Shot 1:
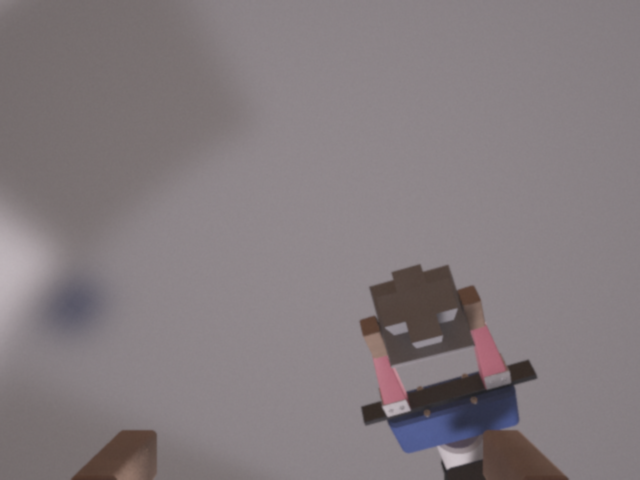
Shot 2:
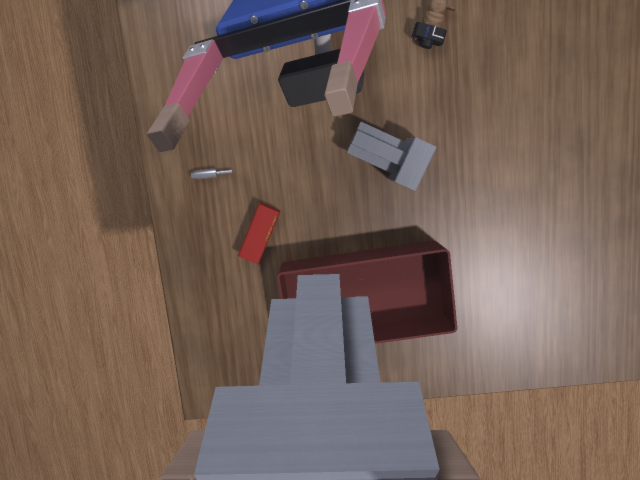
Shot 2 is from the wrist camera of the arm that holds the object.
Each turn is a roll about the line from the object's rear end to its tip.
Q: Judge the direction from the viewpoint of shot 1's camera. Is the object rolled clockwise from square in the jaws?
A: Yes

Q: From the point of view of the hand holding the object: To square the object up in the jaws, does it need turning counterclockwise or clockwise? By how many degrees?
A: Clockwise, 2°
